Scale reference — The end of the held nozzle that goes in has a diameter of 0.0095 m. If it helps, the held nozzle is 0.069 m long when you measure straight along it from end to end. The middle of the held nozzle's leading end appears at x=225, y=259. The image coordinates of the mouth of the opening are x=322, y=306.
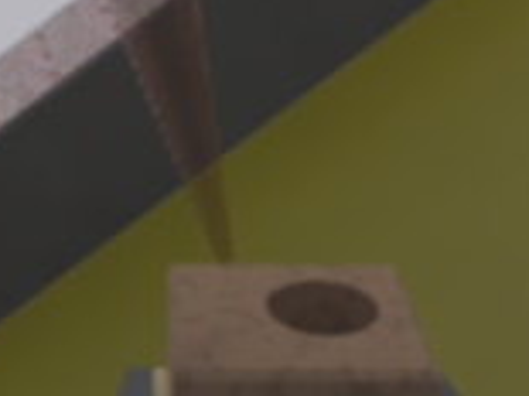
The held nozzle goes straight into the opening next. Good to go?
No. Swing the held nozzle's back end 16° to the right, pivoting on its tip. Shift the held nozzle 11.1 mm to the right and 2.8 mm further from the camera. Then guide it straight in.
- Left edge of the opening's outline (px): x=266, y=303
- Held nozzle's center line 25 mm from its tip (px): x=167, y=51
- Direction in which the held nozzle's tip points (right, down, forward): [0.27, 0.89, 0.38]
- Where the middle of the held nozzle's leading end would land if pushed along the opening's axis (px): x=224, y=312
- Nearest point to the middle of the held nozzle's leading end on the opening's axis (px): x=326, y=254
